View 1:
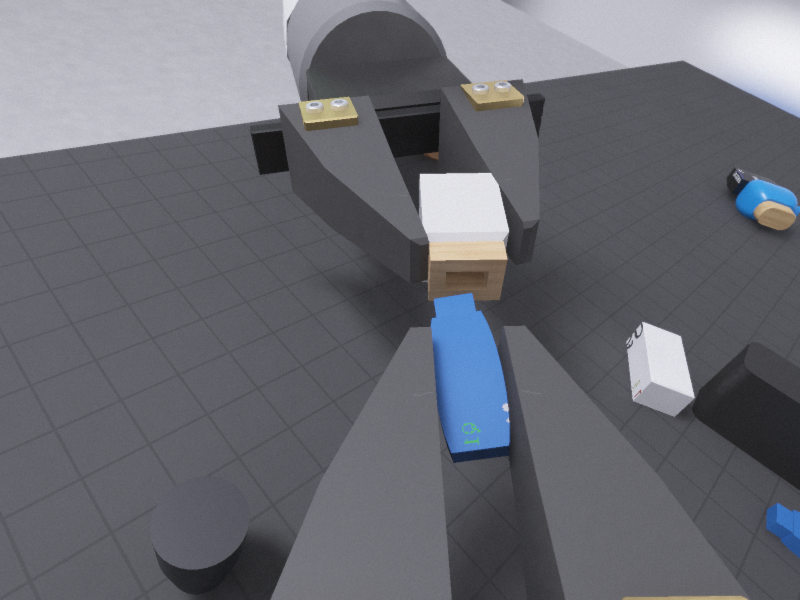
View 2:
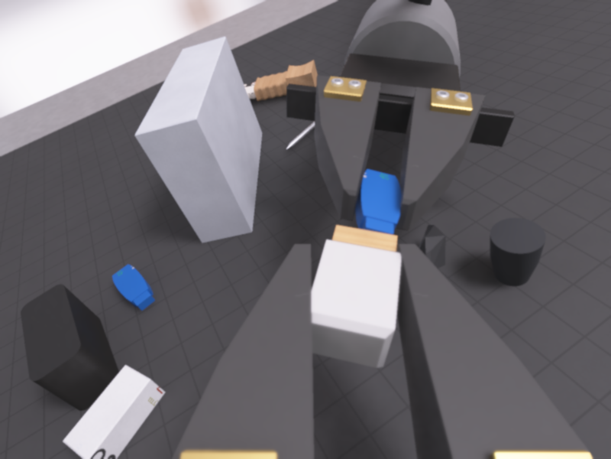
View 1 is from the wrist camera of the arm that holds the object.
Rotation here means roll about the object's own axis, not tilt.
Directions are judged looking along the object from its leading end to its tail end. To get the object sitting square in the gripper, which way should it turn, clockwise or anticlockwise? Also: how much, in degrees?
8° anticlockwise
